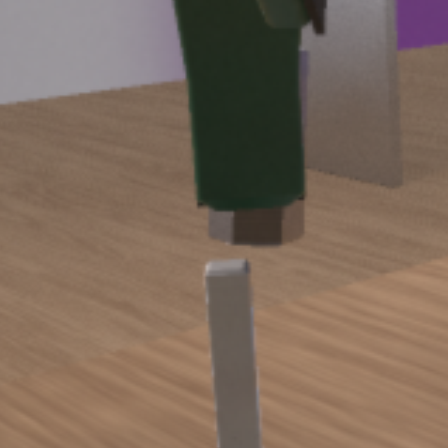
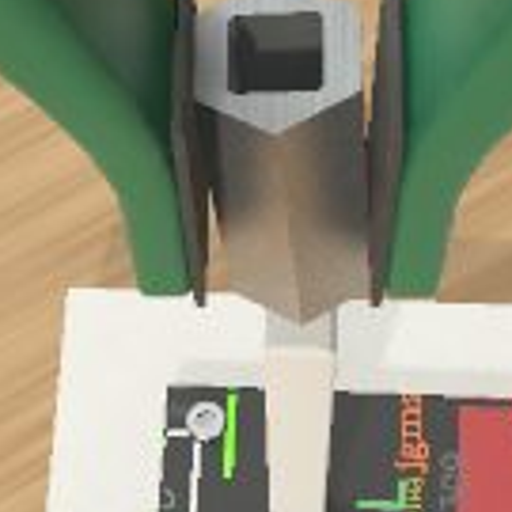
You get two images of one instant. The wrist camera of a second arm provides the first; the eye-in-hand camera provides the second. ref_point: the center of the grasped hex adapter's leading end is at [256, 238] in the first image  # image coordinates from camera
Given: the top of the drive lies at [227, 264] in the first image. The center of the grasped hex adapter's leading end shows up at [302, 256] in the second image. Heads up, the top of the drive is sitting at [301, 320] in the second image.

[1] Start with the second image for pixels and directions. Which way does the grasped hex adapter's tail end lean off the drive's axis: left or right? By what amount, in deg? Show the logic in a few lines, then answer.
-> Bottom at [302, 256]
20 mm back along its center line: [284, 118]
If it were straight, that would be at [304, 138]
The difference has a component of 21.0 px left
At about 13.55 px/mm, that's 21.0 / 13.55 = 1.5 mm
Its tail end leans asin(1.5 / 20) = 4° that way, so its bottom points right
Answer: Left, 4°

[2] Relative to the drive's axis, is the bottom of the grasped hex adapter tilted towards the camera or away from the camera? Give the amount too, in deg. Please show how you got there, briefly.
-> If it were straight, the grasped hex adapter would be seen about 26° from end-on
It's seen about 31° from end-on
Its tail end leans 31 - 26 = 5° away from the camera, so its bottom points towards the camera
Answer: Towards, 5°

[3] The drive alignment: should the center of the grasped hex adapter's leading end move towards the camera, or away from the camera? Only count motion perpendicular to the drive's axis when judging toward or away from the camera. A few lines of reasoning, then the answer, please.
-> The second image: bottom at [302, 256], drive at [301, 320]
The first image: bottom at [256, 238], drive at [227, 264]
Let g be the gap along the axis, d the offset away from the second image's camera, and s the offset to the right in the second image
s ≈ 0.0 mm
In the second image it looks 5.5 mm out along the axis: 0.39 g + 0.92 d = 5.5
In the first image it looks 3.4 mm out along the axis: 0.96 g - 0.01 d - 0.27 s = 3.4
Solving: g = 3.6 mm, d = 4.5 mm
Answer: Towards
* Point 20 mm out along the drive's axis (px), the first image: [217, 130]
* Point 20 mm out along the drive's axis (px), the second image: [303, 215]
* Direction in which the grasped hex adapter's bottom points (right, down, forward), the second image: [0.08, 0.39, 0.92]
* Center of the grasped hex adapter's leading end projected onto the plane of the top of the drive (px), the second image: [302, 274]
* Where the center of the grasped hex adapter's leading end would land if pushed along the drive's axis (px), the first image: [257, 262]

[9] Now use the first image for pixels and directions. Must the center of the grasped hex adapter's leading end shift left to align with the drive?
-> Yes
